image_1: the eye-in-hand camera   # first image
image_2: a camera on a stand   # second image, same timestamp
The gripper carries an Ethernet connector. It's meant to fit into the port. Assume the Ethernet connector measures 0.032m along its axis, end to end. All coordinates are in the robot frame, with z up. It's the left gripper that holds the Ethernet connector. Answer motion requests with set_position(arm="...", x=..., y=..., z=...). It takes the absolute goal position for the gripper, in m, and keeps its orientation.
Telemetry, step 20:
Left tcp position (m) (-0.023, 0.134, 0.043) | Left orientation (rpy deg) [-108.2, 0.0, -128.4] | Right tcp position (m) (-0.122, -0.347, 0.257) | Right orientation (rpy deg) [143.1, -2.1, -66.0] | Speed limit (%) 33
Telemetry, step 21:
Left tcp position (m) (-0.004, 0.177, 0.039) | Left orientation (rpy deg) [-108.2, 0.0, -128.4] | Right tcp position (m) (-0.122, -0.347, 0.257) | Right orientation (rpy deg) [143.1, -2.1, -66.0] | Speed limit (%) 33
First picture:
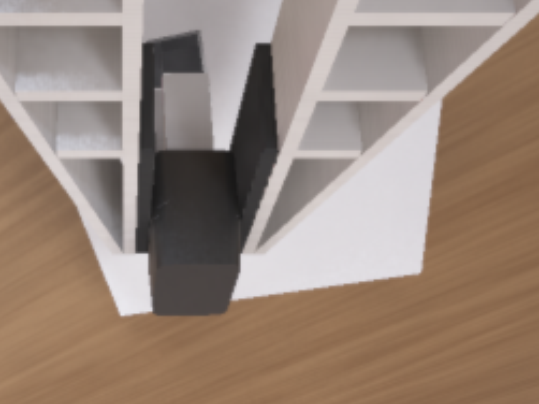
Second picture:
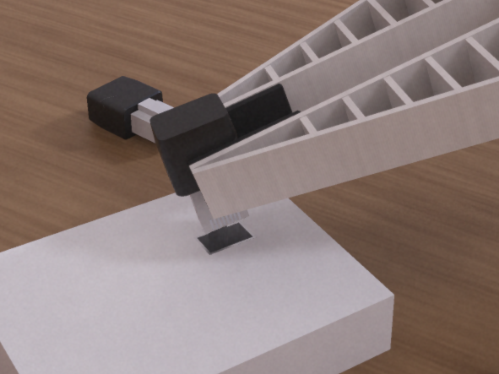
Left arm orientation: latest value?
[-108.2, 0.0, -128.4]
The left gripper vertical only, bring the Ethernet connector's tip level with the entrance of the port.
set_position(arm="left", x=-0.004, y=0.177, z=0.033)
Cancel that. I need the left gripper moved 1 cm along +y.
set_position(arm="left", x=-0.004, y=0.187, z=0.039)
